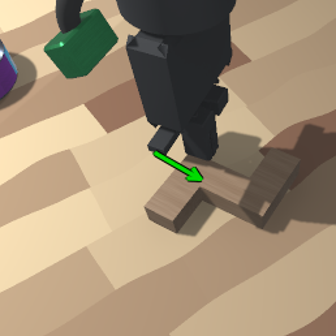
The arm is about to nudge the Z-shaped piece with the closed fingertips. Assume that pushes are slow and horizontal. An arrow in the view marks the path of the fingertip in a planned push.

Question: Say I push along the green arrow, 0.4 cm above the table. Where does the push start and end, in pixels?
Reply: From (155, 153) to (200, 178)

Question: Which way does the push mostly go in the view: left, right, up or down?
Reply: right

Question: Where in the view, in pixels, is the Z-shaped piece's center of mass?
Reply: (225, 189)

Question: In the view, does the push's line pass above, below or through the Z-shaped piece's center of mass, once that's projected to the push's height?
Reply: Through it

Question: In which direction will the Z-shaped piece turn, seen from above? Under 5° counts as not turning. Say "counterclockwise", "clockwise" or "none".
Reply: none
